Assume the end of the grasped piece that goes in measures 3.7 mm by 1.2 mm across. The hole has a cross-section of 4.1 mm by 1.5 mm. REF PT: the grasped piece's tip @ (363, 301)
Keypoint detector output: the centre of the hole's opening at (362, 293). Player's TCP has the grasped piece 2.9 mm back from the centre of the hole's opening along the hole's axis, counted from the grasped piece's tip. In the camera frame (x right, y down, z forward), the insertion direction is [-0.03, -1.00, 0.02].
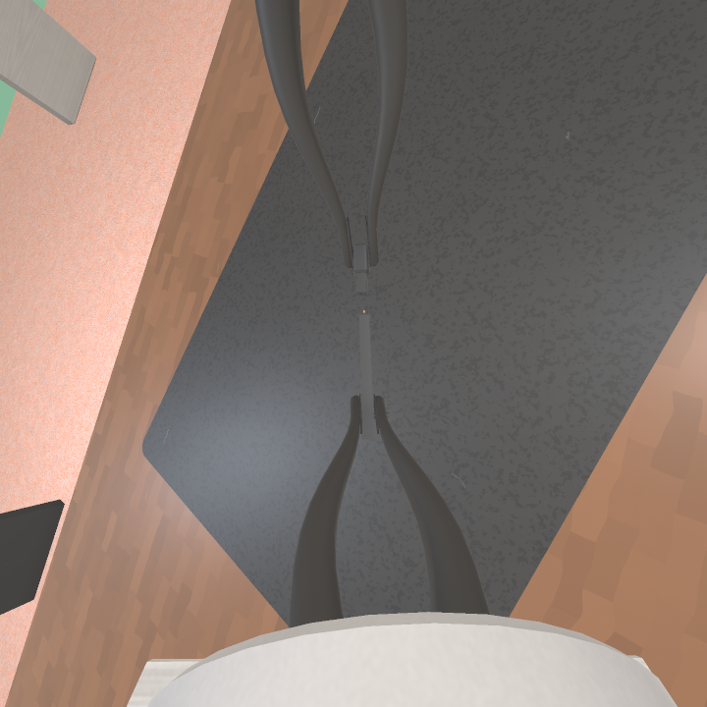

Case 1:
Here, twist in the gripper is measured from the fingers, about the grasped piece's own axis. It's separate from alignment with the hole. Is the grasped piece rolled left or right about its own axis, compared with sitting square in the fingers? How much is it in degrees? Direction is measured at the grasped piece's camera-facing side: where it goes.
Can't tell exactly from this view: probably between 42 degrees left and 24 degrees right. A closer look or another angle would help.
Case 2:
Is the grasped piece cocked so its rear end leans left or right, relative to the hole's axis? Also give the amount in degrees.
0 degrees
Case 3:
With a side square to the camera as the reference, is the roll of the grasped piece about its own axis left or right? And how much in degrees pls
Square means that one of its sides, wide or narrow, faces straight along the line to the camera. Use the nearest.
Hard to tell from this view: probably between 57 degrees left and 8 degrees right. I'd look again from closer, or from another side.
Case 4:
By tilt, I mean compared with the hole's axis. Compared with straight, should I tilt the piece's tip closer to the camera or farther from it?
Closer to the camera.
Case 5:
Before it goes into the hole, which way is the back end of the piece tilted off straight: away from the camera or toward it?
The back end is tilted 12° toward the camera.
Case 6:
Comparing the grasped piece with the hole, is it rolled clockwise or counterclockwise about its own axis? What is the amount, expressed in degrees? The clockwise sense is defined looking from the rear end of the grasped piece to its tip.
Hard to tell from this view: somewhere between 20 degrees clockwise and 46 degrees counterclockwise. I'd look again from closer, or from another side.
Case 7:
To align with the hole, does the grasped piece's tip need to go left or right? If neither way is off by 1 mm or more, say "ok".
ok
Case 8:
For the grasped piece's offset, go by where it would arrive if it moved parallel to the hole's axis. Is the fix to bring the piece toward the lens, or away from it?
Toward the lens, 5.4 mm.
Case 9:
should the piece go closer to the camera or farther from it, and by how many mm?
closer to the camera, 5.4 mm
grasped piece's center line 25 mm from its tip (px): (365, 347)
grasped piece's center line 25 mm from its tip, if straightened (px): (365, 348)
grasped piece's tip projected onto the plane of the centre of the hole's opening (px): (363, 296)
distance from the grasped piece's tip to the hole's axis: 5.4 mm
